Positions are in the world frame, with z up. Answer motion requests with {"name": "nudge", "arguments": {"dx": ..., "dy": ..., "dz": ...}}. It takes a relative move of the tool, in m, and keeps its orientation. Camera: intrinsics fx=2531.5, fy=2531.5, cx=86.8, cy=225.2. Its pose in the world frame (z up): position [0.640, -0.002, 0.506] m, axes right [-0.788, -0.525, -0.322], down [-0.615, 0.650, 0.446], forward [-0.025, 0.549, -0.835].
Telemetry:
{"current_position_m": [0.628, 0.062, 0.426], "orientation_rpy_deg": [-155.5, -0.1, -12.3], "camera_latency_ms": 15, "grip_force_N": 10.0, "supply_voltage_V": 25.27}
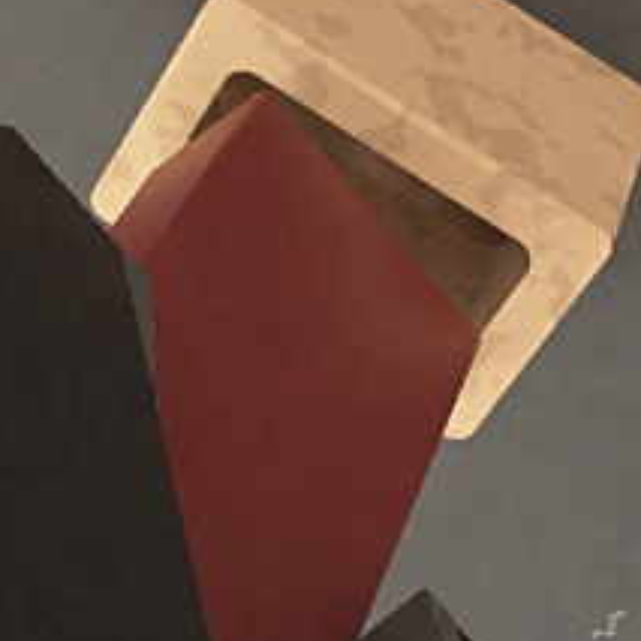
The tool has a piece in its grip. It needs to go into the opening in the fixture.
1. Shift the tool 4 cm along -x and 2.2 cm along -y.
{"name": "nudge", "arguments": {"dx": -0.040, "dy": -0.022, "dz": 0.000}}

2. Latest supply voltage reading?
25.27 V

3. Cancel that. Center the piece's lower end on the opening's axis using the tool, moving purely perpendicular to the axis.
{"name": "nudge", "arguments": {"dx": 0.000, "dy": -0.001, "dz": 0.000}}
